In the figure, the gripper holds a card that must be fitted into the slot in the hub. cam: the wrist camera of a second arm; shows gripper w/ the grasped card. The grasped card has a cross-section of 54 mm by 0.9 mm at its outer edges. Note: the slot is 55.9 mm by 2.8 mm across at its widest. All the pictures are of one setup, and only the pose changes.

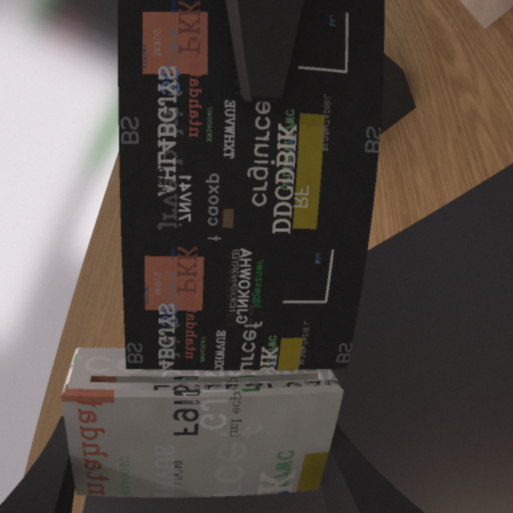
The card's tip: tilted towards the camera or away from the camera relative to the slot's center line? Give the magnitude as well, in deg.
0.0°

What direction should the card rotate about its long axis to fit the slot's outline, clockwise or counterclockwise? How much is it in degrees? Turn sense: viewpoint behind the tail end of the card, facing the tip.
counterclockwise, 2.1°

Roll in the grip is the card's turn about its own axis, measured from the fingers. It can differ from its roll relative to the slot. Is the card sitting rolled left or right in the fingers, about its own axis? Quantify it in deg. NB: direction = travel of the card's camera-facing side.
left, 9.6°

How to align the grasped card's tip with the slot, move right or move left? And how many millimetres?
left, 7.3 mm

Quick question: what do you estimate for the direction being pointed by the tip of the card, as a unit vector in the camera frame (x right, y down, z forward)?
[0.00, 0.93, 0.36]

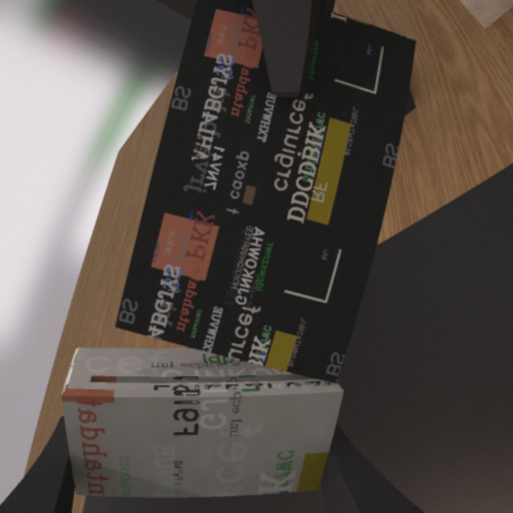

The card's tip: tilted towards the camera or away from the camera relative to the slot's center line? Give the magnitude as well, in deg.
towards, 15.4°

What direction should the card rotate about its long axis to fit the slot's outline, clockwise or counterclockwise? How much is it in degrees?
counterclockwise, 8.0°

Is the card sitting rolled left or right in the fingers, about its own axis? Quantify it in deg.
right, 22.4°

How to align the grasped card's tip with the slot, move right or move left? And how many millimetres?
left, 4.2 mm

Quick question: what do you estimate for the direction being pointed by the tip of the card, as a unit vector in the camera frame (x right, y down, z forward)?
[-0.24, 0.96, 0.12]

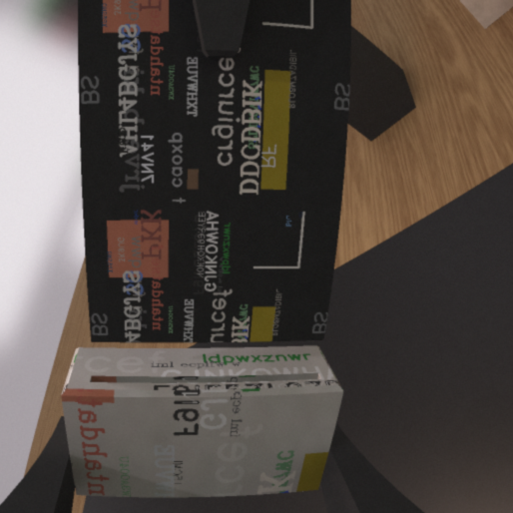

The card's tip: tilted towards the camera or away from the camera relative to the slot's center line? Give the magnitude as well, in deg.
0.0°

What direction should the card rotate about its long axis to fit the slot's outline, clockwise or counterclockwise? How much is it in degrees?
0.0°

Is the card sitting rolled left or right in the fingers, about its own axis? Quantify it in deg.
0.0°

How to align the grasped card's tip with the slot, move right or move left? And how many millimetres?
0.0 mm

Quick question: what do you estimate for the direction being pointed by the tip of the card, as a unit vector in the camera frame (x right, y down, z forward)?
[0.00, 0.93, 0.36]

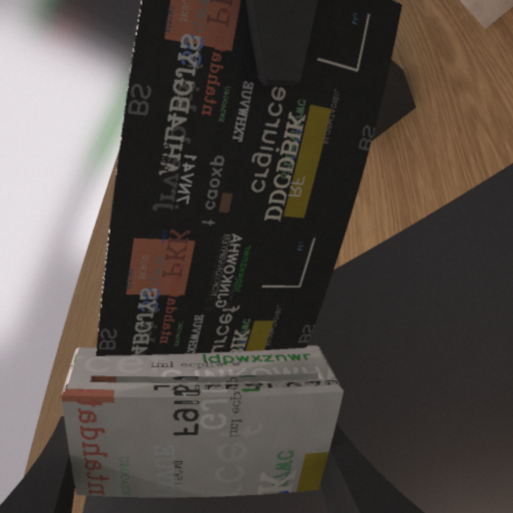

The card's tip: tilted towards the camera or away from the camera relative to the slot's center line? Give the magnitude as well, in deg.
away, 4.4°

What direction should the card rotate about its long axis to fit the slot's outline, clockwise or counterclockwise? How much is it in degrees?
clockwise, 14.9°

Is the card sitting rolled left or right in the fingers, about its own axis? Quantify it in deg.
right, 15.4°

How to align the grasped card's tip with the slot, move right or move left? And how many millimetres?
left, 0.1 mm

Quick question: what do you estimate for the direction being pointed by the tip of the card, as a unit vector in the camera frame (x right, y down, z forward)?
[-0.15, 0.89, 0.44]

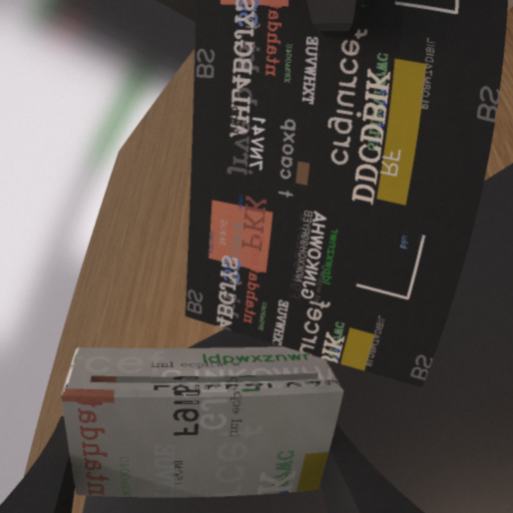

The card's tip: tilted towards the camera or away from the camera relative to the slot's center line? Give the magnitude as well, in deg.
away, 5.3°

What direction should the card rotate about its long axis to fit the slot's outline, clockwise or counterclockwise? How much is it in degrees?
counterclockwise, 30.3°

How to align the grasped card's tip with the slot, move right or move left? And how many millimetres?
left, 19.7 mm

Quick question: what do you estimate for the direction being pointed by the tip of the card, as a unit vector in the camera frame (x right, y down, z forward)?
[-0.02, 0.89, 0.45]

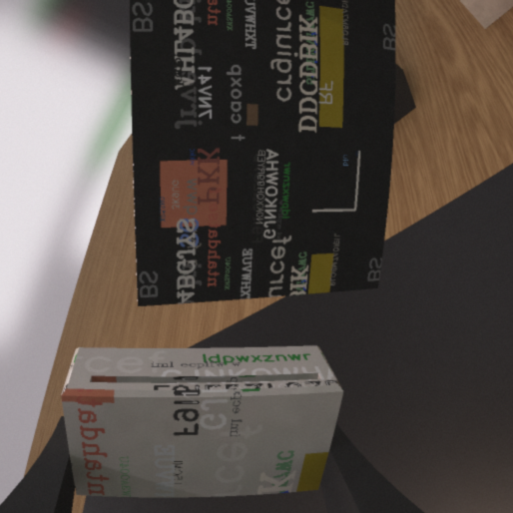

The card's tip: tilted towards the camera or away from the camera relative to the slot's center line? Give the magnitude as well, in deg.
towards, 1.0°

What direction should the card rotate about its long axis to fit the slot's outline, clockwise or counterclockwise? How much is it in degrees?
clockwise, 7.4°

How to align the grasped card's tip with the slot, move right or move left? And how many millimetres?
left, 11.8 mm

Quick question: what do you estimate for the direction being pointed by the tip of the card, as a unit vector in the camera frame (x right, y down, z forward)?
[0.02, 0.94, 0.34]

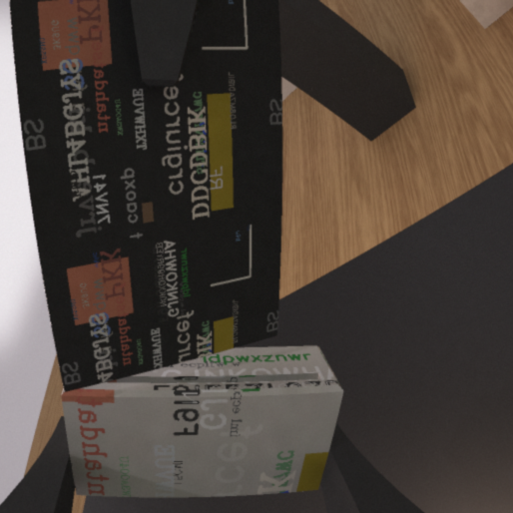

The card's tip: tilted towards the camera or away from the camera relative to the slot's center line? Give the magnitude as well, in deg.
away, 2.2°

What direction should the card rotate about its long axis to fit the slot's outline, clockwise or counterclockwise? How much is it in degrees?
clockwise, 20.8°

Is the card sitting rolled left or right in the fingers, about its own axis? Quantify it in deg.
right, 24.1°

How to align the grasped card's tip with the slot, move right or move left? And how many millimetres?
right, 7.2 mm

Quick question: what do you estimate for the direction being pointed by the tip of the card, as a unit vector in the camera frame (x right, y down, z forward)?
[0.06, 0.92, 0.39]

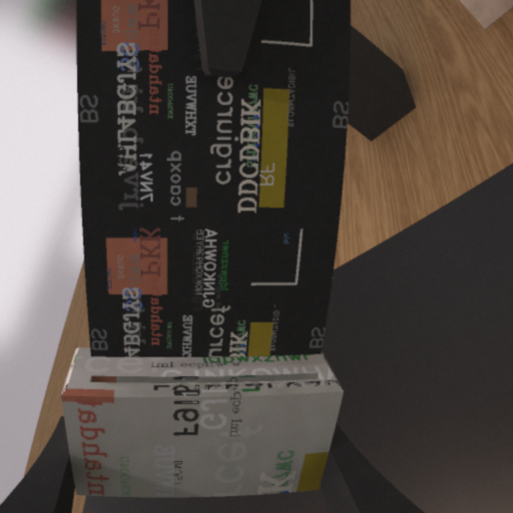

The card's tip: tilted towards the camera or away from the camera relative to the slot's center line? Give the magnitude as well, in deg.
0.0°

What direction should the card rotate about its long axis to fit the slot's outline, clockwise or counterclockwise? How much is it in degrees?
0.0°

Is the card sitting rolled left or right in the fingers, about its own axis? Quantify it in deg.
left, 6.3°

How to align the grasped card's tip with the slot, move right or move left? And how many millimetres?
right, 0.2 mm

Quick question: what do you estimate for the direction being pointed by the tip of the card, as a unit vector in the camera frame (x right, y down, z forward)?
[0.00, 0.93, 0.36]
